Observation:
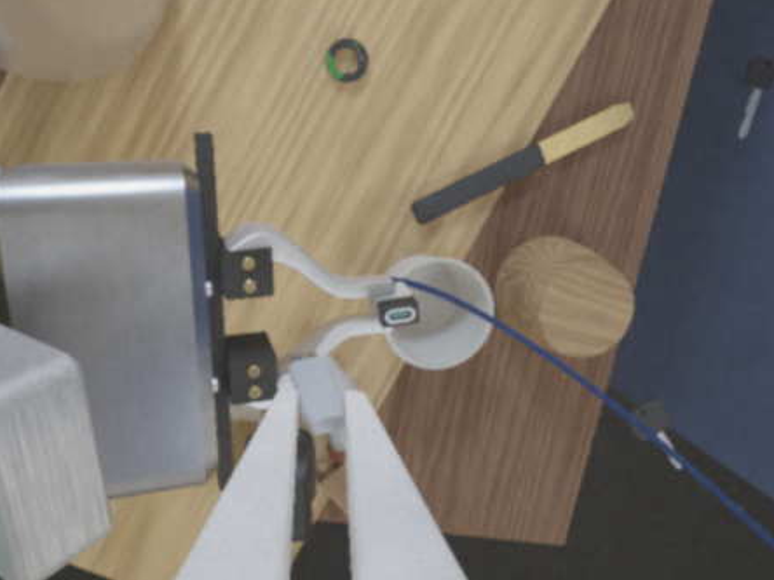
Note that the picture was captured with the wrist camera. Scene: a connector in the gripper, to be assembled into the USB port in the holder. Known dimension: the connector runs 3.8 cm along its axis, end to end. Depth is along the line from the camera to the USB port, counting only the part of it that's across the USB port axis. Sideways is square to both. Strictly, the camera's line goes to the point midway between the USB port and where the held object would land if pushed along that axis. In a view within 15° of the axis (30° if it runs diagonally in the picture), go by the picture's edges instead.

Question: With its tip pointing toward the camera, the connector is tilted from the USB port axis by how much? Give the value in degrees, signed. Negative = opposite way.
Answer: 5

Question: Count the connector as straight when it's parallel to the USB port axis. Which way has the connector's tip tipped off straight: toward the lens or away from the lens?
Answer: Toward the lens, by 5°.

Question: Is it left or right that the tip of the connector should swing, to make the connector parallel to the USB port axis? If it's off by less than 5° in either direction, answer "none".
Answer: none

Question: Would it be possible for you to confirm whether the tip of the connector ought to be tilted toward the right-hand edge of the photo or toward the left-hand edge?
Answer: It ought to be tilted toward the right-hand edge.

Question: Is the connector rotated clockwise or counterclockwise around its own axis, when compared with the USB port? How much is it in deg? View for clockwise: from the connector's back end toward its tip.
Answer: counterclockwise, 2°

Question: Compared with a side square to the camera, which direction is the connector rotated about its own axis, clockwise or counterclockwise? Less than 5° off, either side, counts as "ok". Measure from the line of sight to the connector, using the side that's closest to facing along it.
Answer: clockwise

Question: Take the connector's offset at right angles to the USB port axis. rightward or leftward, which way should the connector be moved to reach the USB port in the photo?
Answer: rightward

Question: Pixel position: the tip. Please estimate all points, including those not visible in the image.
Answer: (304, 356)

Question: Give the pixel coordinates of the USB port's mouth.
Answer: (400, 315)

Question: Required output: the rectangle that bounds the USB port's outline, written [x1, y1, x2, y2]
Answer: [388, 310, 412, 320]

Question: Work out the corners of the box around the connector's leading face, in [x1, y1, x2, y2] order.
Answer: [291, 350, 317, 361]

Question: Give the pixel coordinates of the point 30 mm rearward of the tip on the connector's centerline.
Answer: (322, 408)

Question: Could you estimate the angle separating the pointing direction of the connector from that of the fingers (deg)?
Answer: 11°

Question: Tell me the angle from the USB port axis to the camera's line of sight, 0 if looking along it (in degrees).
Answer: 25°

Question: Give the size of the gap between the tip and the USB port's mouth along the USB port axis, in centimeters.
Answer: 2.81 cm

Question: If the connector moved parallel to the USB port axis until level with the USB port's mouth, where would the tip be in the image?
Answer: (297, 323)

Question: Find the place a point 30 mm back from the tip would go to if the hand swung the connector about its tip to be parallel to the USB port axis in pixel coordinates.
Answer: (313, 402)
